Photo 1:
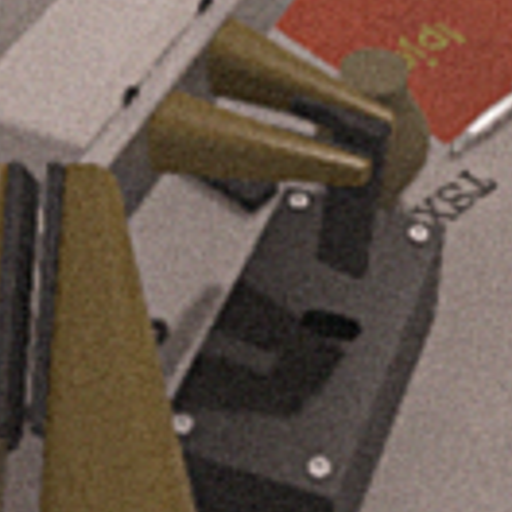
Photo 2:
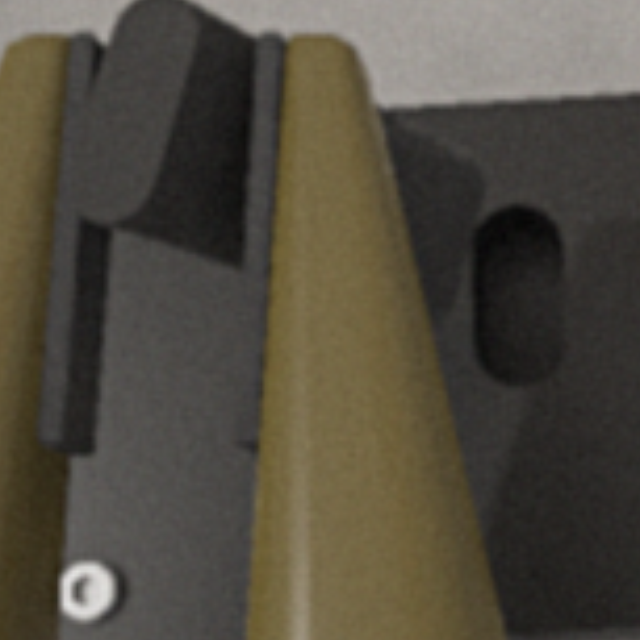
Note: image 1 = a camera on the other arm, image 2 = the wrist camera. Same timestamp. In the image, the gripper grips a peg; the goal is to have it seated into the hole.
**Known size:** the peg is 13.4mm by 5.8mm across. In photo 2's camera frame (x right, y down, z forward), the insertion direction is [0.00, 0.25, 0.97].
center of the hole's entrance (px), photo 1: (331, 324)
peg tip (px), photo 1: (341, 265)
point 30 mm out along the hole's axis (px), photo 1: (331, 241)
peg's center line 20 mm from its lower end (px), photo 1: (352, 188)
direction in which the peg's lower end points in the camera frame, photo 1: [-0.14, 0.84, 0.52]
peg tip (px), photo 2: (435, 239)
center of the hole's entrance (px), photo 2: (519, 294)
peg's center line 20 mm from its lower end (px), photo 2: (287, 173)
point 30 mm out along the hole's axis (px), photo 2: (477, 203)
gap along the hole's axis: 17.4 mm
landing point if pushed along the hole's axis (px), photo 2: (464, 288)
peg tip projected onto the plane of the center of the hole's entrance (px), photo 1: (340, 312)
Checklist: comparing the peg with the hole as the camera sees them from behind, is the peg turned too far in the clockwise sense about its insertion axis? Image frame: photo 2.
Yes
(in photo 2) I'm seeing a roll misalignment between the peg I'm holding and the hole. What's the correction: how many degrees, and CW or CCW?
19° CCW
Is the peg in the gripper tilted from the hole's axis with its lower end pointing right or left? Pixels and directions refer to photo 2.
right
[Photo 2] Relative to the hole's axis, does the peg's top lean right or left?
left
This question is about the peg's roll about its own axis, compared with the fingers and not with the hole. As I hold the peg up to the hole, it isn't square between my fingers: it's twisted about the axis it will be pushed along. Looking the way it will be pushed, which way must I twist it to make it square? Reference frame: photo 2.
Counterclockwise
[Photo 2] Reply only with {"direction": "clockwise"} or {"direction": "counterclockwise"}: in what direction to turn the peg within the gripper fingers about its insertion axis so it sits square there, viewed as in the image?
{"direction": "counterclockwise"}
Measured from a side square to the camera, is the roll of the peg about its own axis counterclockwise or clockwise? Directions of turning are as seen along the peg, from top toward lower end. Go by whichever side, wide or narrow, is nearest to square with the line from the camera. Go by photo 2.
counterclockwise
